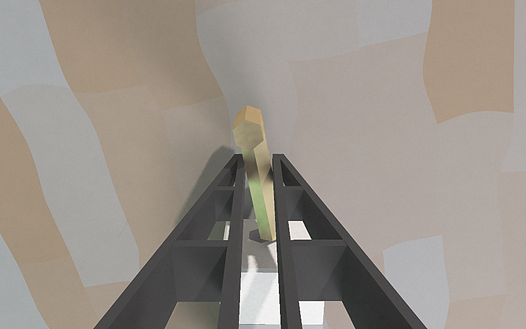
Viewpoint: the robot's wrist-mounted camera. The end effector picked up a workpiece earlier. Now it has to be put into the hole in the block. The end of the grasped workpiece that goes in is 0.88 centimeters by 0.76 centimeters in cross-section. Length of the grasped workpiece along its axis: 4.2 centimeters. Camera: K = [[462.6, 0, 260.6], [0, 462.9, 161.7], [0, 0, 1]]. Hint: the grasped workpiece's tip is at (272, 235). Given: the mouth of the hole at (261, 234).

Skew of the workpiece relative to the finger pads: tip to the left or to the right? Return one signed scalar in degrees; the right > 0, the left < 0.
11

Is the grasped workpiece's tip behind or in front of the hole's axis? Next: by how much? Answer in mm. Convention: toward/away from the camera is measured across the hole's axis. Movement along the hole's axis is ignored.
In front, 3.8 mm

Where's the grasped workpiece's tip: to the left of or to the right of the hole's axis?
Right

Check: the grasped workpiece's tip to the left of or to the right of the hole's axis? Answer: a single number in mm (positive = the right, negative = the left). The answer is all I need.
3.7

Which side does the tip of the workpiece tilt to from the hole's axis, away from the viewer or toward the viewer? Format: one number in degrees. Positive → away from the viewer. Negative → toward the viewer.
-5

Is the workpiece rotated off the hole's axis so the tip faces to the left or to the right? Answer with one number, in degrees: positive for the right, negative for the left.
11

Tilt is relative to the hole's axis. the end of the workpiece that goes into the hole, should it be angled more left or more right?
left

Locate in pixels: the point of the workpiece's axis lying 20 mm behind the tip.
(260, 177)

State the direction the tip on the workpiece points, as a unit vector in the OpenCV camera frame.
[0.19, 0.93, 0.33]

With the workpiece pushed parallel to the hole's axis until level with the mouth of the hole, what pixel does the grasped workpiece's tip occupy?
(272, 241)

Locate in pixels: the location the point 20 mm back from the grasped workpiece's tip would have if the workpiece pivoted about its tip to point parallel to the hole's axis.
(273, 179)
